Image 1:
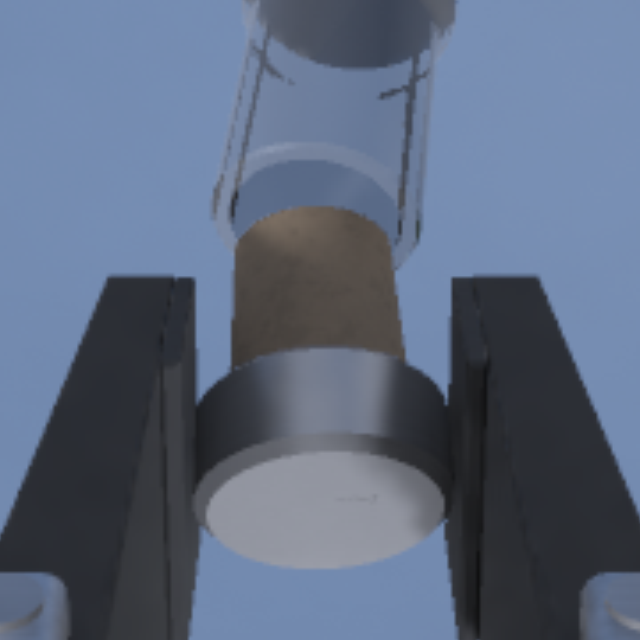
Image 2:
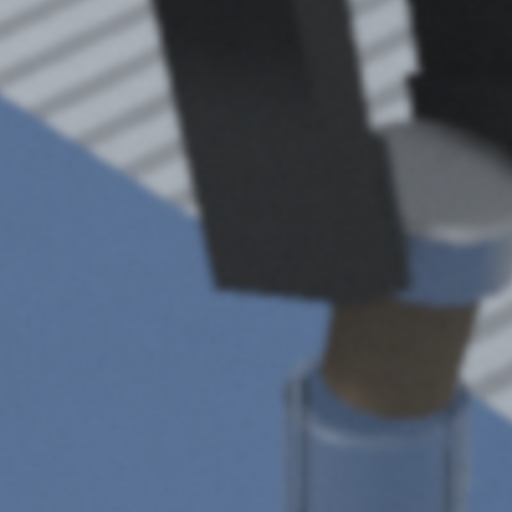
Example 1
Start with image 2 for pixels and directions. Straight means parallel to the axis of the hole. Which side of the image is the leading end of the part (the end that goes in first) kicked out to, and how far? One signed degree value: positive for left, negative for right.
11°
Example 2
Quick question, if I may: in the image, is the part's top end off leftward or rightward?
It is off 11° rightward.
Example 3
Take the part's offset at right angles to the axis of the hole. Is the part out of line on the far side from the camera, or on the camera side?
On the camera side, 1.3 mm.
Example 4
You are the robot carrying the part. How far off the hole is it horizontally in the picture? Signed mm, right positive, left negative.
+1.0 mm
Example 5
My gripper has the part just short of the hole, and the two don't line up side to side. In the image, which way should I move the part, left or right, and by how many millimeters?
Left, 1.0 mm
